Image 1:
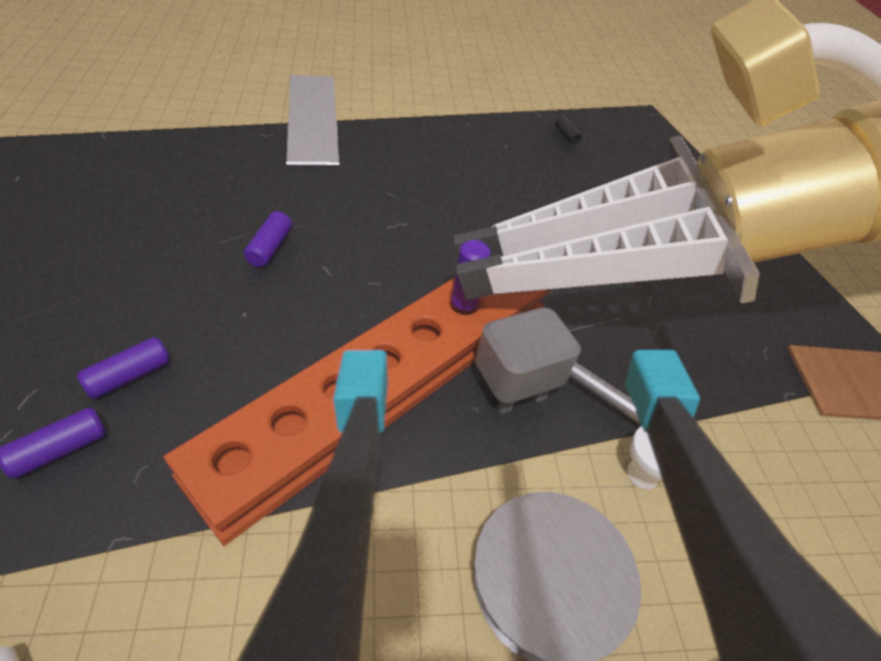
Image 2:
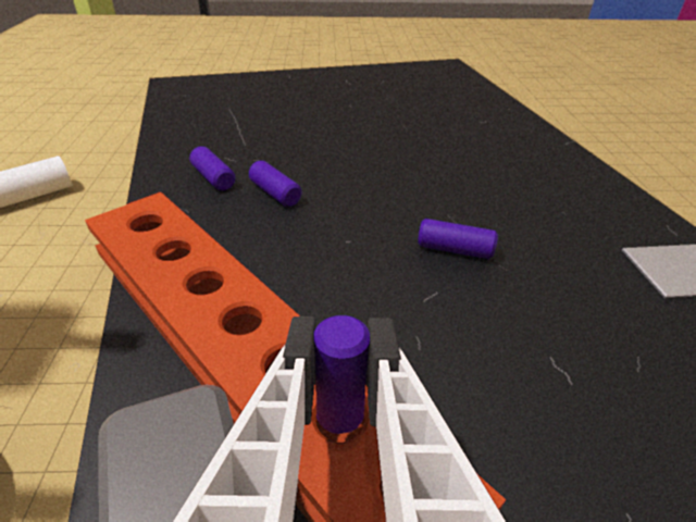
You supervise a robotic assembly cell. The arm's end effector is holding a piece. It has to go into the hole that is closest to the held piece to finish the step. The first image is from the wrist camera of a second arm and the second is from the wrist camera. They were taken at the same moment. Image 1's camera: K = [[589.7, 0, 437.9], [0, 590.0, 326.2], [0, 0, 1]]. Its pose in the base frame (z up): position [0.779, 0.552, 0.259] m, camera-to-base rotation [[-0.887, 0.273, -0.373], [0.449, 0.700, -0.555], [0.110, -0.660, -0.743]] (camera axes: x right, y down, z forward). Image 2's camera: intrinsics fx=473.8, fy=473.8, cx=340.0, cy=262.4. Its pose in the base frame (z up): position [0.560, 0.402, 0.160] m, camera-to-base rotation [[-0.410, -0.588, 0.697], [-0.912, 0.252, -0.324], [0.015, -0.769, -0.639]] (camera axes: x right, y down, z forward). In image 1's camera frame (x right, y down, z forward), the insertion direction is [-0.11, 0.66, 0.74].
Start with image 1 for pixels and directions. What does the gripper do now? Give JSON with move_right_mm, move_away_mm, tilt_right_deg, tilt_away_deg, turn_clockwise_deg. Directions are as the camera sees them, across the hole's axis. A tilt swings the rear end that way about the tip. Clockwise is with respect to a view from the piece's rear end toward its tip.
{"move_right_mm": 0.0, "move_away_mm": 0.1, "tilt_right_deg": 0, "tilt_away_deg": 0, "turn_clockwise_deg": 0}
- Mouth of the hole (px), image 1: [464, 303]
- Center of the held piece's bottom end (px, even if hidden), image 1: [464, 302]
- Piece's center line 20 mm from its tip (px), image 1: [469, 276]
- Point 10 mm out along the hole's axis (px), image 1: [466, 290]
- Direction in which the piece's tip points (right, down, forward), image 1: [-0.11, 0.66, 0.74]
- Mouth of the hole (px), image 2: [340, 416]
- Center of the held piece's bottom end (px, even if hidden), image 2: [340, 415]
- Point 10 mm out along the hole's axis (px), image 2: [340, 399]
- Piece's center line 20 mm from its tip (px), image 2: [340, 377]
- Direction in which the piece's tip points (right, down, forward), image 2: [-0.02, 0.77, 0.64]
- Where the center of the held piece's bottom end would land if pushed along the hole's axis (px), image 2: [339, 416]
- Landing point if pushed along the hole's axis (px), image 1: [464, 303]
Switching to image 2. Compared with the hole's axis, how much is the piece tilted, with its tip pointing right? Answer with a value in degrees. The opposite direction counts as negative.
0
